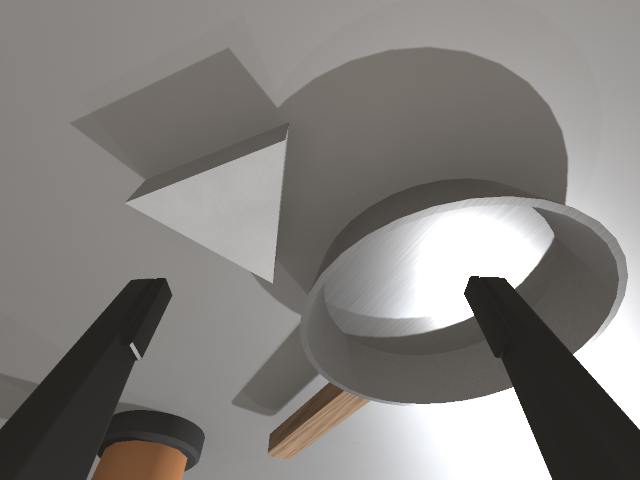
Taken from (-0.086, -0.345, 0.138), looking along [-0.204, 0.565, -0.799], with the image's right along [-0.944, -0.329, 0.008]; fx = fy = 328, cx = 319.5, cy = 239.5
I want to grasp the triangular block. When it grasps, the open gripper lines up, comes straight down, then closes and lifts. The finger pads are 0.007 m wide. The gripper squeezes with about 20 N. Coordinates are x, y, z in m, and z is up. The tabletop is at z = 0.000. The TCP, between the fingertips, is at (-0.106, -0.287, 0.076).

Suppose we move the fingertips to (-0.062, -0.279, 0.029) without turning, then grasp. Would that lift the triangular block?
No.
